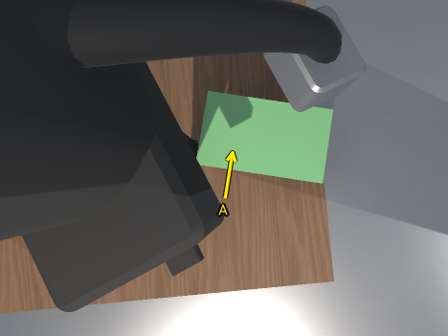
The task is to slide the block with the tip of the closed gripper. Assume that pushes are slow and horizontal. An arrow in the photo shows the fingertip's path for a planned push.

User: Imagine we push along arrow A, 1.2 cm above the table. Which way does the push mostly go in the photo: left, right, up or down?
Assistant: up

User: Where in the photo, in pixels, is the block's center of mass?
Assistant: [267, 140]

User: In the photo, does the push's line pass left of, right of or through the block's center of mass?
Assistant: Left of it

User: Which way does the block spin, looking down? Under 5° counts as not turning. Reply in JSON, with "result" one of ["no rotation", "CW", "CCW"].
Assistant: {"result": "CW"}
